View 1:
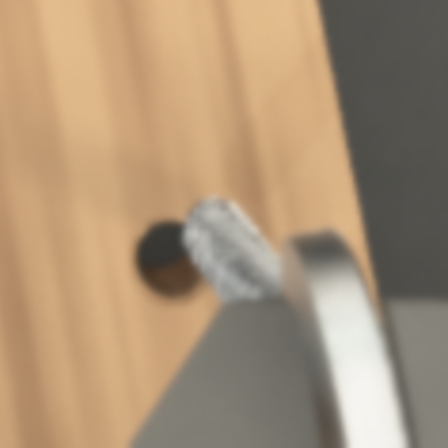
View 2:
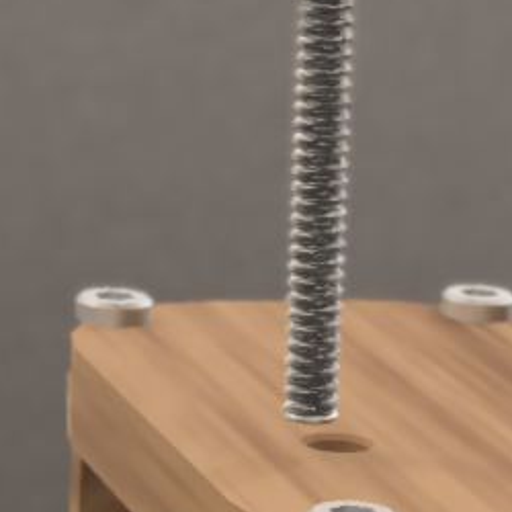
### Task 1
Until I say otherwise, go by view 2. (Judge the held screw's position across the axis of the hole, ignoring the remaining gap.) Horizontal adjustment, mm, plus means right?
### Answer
2.0 mm
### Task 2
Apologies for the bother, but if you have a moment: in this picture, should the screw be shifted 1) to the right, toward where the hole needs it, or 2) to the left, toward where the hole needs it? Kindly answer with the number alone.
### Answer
1
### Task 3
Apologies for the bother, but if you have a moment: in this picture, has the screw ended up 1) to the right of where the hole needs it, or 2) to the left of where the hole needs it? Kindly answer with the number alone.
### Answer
2
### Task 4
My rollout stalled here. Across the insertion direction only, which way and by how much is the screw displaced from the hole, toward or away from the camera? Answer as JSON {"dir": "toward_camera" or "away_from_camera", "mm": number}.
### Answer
{"dir": "toward_camera", "mm": 2.6}
